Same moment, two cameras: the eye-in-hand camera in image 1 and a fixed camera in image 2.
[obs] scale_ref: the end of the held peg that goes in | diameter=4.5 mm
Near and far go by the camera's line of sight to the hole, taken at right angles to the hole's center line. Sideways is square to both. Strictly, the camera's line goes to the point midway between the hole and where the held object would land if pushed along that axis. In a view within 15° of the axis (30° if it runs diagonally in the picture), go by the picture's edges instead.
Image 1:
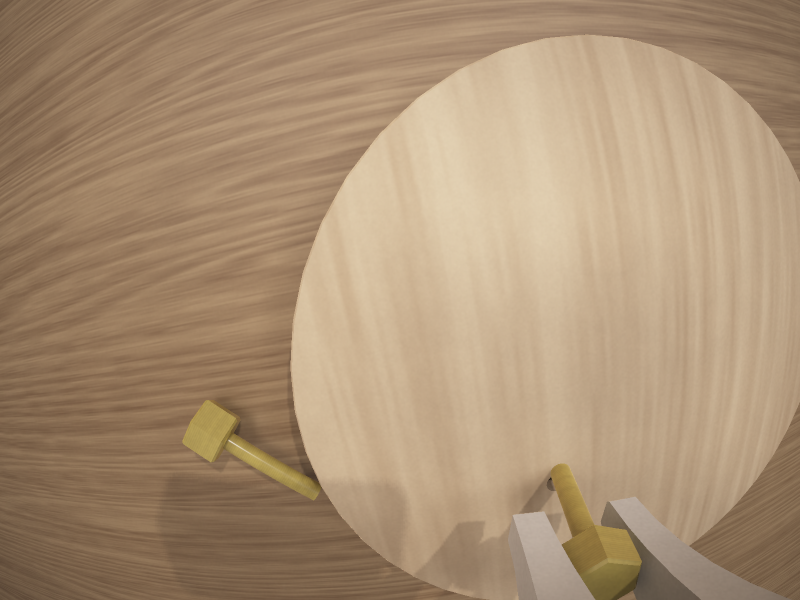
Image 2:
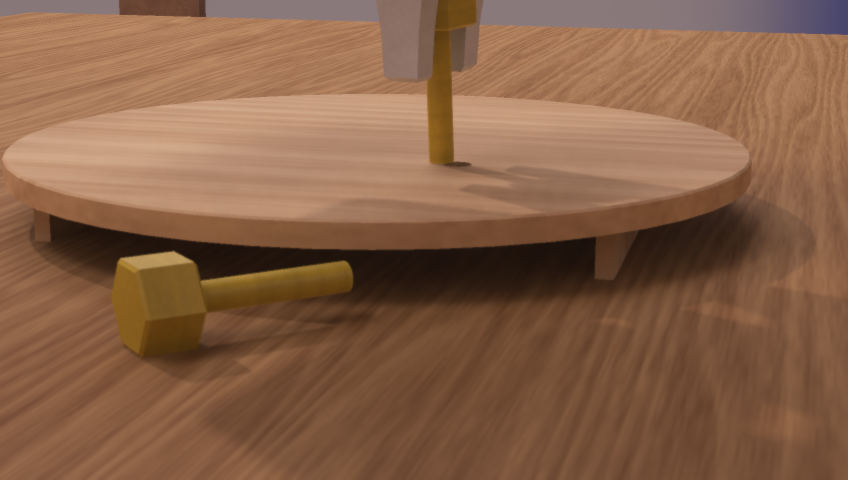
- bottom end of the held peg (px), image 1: (560, 471)
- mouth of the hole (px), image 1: (557, 482)
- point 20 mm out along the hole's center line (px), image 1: (590, 543)
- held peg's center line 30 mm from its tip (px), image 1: (599, 575)
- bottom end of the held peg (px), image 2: (441, 160)
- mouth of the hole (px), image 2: (457, 164)
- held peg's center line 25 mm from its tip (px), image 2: (437, 19)
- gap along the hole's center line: 0.4 mm
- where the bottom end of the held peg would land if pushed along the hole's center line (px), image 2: (441, 162)
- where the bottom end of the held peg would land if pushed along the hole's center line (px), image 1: (559, 470)
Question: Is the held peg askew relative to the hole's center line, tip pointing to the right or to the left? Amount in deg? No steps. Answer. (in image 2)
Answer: right, 2°
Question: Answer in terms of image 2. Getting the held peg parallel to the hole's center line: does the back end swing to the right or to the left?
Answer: right
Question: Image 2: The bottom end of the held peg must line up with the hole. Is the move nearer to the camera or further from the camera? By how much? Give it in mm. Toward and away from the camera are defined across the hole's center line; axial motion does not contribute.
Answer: nearer, 1.3 mm
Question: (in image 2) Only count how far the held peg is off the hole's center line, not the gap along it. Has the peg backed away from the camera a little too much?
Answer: Yes
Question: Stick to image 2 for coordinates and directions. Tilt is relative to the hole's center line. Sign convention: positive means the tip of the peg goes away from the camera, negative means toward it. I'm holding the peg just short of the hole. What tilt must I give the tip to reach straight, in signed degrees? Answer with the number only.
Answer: -5
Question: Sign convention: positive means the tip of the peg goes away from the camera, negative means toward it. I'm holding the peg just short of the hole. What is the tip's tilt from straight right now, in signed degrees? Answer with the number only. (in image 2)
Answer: 5
